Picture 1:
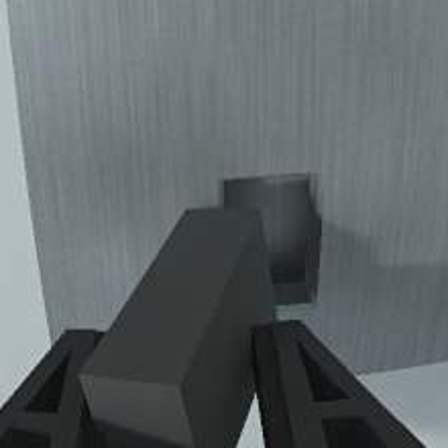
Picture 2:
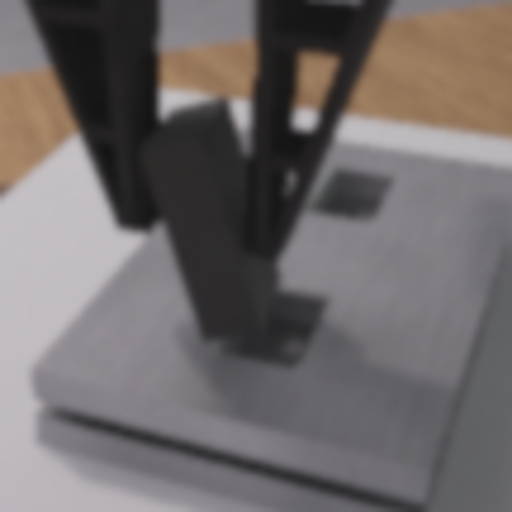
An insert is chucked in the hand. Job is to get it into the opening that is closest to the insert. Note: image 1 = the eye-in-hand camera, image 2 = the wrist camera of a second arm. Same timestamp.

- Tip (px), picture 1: (233, 270)
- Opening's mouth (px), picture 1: (270, 248)
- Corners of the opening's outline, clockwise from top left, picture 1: (224, 182), (319, 175), (311, 305), (224, 312)
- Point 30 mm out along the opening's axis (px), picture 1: (307, 401)
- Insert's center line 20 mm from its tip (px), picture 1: (189, 364)
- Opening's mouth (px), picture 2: (276, 322)
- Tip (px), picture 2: (243, 308)
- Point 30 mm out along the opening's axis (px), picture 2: (286, 160)
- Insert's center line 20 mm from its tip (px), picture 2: (209, 200)
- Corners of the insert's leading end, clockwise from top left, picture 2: (227, 286), (282, 277), (262, 332), (202, 342)
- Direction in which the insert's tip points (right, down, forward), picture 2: [0.31, 0.87, 0.38]
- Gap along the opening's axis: 2.4 mm
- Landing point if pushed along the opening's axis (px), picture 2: (243, 320)
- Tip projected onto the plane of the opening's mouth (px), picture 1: (232, 260)

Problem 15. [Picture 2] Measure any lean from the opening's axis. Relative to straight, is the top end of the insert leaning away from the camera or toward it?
It leans 6 degrees away from the camera.

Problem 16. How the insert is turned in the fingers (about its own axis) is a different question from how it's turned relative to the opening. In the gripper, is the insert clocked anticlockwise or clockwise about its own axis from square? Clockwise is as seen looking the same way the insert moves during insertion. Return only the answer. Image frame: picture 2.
Anticlockwise

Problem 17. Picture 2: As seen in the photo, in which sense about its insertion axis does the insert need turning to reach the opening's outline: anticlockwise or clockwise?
clockwise

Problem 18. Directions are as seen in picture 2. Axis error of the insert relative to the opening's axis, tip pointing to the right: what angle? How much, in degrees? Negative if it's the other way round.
+18
